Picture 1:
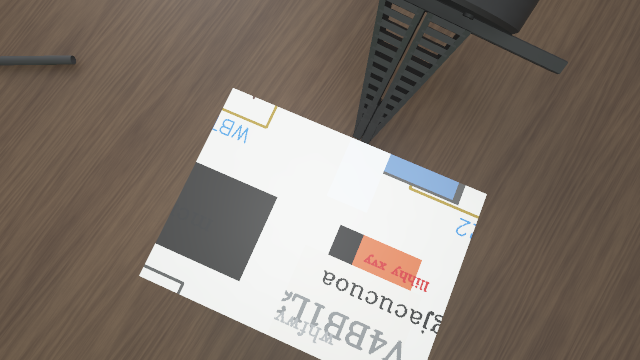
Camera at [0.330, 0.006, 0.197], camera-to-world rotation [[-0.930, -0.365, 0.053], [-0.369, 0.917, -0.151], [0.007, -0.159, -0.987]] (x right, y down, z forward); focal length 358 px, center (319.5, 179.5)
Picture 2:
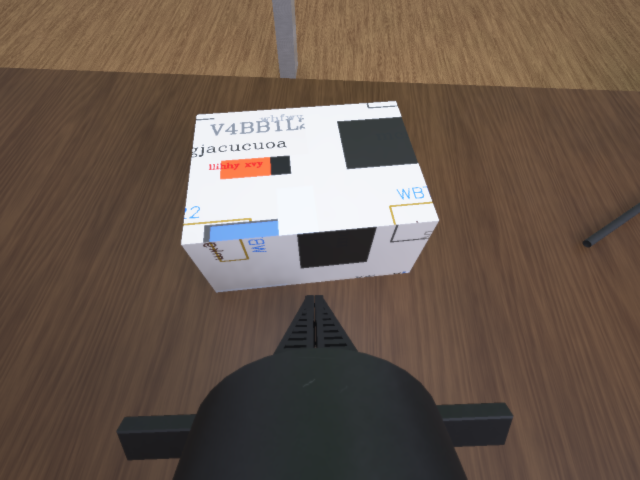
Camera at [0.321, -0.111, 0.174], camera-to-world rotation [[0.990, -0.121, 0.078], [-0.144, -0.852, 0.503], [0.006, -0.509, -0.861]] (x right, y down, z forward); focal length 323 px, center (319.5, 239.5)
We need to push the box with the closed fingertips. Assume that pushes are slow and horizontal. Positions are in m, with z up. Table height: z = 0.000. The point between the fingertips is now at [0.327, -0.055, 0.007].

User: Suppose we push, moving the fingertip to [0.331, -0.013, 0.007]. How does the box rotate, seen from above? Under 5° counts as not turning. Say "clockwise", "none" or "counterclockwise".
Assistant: none

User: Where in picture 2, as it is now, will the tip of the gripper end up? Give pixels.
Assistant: [310, 241]

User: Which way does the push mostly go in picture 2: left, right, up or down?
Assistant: up

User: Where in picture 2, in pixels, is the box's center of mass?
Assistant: [306, 196]

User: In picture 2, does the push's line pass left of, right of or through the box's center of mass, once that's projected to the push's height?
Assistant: Through it

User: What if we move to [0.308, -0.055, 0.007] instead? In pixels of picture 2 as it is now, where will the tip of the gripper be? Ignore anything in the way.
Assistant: [278, 313]
